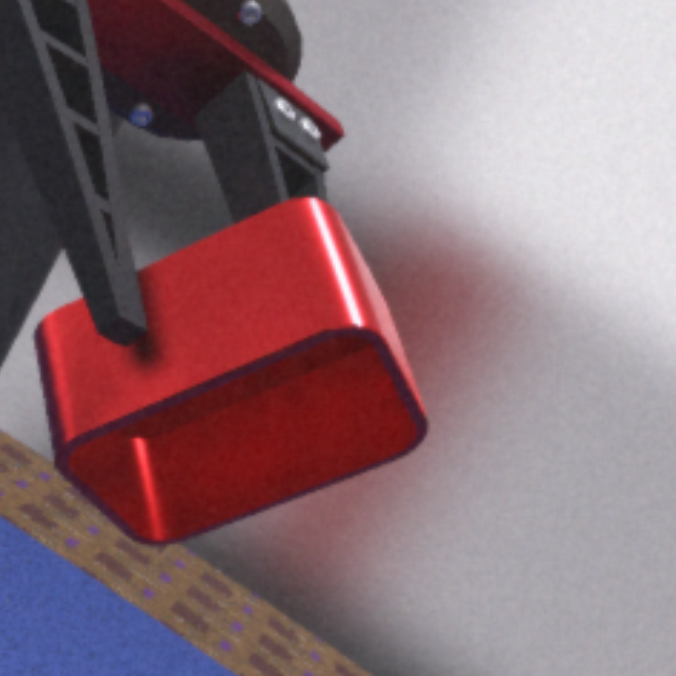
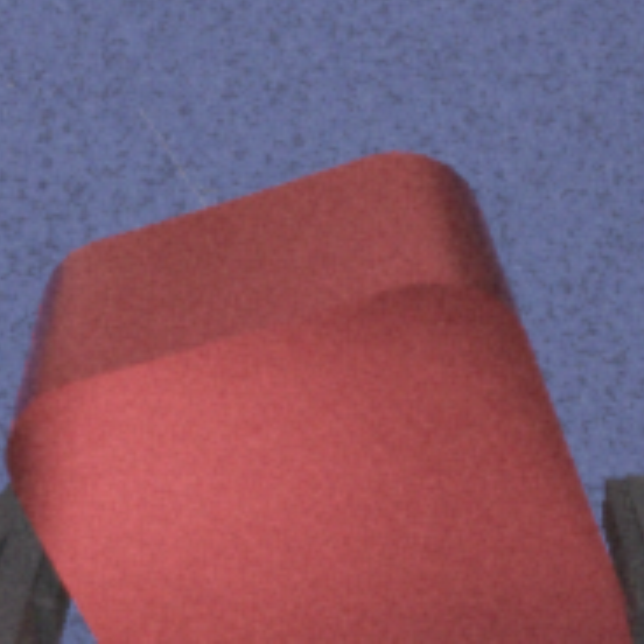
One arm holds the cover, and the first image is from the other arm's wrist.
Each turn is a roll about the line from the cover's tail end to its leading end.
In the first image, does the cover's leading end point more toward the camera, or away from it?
Toward
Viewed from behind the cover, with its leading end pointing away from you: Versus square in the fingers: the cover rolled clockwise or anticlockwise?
Anticlockwise
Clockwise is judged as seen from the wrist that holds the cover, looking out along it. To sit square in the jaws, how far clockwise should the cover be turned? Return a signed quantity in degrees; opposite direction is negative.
19
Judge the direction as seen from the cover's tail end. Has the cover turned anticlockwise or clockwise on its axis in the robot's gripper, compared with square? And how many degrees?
19° anticlockwise
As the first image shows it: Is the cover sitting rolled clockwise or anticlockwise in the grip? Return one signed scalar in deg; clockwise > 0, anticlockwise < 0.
19
